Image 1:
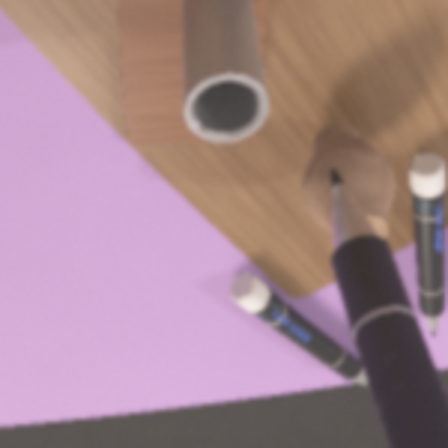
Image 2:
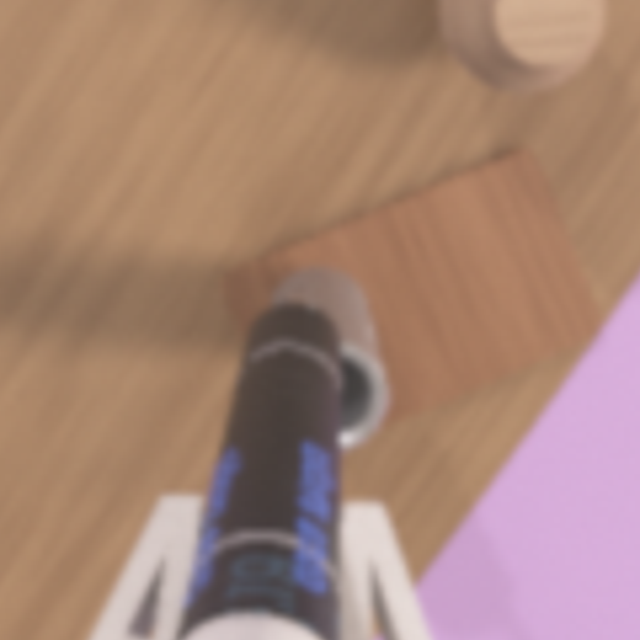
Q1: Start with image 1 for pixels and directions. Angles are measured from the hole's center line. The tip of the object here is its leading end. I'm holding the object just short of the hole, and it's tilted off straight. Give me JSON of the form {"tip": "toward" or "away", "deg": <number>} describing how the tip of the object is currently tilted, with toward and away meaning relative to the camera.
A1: {"tip": "away", "deg": 2.0}

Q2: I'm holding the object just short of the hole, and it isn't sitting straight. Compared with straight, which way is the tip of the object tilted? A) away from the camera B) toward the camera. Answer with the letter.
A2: A

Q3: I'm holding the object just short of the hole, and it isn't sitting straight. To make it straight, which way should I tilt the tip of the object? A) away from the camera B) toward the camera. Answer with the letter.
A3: B

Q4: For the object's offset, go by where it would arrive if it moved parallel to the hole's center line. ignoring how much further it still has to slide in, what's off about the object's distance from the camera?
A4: it's too far

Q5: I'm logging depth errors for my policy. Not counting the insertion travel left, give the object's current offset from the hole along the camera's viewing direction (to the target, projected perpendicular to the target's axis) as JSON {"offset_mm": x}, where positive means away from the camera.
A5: {"offset_mm": 10.4}

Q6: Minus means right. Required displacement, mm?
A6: 23.3 mm
